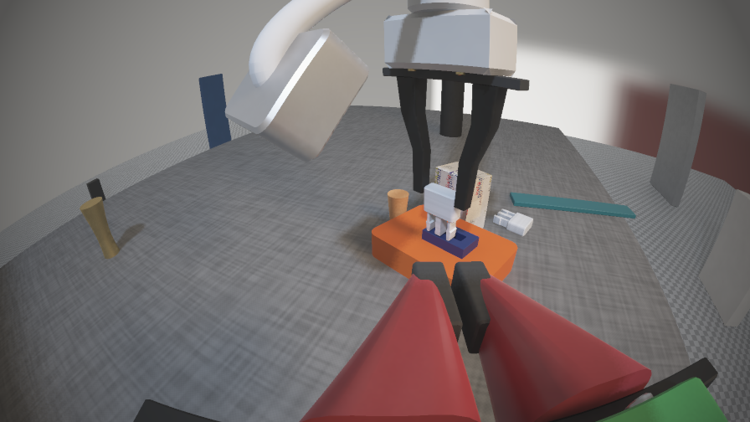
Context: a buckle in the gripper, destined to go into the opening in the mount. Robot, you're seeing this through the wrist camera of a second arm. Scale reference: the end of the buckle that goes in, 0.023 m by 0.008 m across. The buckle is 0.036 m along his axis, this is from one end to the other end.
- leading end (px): (440, 233)
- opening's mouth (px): (450, 233)
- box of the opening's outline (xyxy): [435, 225, 466, 241]
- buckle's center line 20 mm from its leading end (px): (441, 209)
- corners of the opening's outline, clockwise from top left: (435, 229), (441, 225), (466, 236), (460, 241)
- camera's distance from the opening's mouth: 23.0 cm
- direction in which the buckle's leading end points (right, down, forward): [0.08, 0.85, 0.52]
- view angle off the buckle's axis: 55°
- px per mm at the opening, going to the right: 1.3
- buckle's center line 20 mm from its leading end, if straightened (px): (443, 209)
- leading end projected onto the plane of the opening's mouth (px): (440, 234)
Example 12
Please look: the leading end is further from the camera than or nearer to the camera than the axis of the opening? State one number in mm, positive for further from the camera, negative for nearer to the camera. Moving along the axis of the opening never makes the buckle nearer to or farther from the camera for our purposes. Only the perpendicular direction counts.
-4
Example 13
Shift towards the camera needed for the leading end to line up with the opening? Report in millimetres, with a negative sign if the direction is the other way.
-4
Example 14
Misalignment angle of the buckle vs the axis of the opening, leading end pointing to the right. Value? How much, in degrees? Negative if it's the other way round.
2
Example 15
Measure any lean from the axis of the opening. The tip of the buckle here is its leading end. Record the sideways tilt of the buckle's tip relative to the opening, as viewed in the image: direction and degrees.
Right, 2°
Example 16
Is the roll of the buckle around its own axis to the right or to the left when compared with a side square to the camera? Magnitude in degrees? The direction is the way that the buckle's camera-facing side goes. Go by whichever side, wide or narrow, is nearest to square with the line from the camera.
35° left
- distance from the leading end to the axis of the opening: 9 mm
